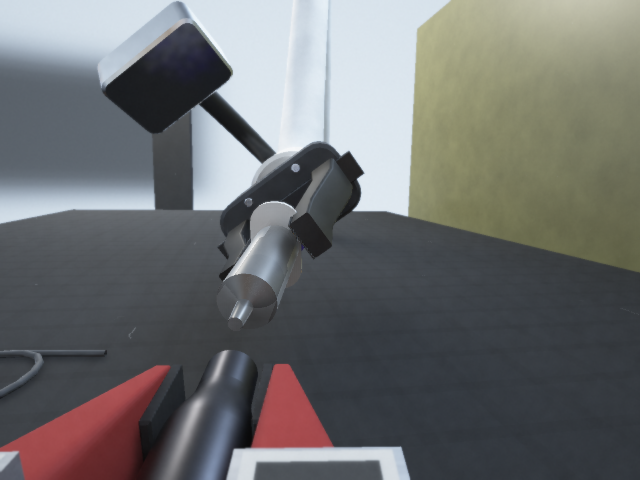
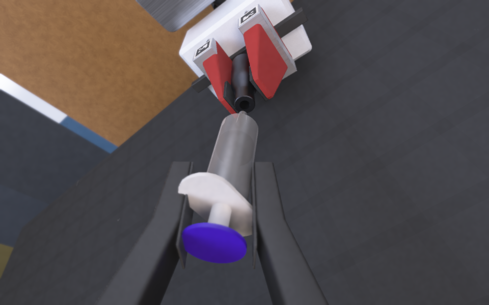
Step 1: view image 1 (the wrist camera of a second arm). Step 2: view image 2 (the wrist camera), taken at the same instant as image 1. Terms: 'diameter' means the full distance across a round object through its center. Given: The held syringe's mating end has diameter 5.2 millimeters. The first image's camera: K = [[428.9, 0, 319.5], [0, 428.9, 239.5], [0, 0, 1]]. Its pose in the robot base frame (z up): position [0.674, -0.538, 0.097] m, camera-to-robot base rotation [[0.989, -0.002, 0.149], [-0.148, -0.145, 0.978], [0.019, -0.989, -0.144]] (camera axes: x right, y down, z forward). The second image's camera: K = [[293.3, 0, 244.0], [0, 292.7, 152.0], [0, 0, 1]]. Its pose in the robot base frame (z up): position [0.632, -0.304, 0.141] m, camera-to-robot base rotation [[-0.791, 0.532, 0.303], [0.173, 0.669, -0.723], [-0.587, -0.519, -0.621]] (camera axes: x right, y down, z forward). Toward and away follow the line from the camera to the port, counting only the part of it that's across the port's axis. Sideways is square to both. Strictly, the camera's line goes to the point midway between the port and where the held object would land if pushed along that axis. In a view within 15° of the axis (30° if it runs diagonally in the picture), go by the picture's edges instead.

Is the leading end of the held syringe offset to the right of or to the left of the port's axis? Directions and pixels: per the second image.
Left
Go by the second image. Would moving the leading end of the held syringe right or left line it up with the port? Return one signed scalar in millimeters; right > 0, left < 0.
0.9
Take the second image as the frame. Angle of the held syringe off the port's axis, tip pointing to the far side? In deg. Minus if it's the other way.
0
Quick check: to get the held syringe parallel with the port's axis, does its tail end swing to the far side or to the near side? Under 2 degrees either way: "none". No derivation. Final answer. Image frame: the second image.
none
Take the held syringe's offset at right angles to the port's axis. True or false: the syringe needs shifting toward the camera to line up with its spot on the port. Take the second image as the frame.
False
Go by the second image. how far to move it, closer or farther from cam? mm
farther, 4.8 mm
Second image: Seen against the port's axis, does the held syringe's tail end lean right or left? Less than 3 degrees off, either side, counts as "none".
Left
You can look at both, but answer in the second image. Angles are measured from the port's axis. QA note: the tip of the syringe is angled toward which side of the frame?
Right
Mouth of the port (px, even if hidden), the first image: (232, 372)
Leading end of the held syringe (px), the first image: (235, 324)
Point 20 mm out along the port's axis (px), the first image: (245, 332)
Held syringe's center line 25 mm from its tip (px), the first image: (256, 284)
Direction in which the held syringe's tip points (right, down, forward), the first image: [-0.08, 0.33, -0.94]
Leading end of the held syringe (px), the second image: (243, 114)
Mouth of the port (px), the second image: (244, 104)
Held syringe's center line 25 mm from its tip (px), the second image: (236, 145)
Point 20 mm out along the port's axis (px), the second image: (244, 126)
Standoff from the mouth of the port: 16.0 mm
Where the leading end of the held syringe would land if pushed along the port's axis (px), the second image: (243, 97)
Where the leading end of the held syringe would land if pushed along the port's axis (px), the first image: (222, 355)
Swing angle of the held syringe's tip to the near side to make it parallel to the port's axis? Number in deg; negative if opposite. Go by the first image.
6
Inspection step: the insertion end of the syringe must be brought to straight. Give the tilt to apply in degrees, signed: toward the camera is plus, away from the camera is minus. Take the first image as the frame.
6°
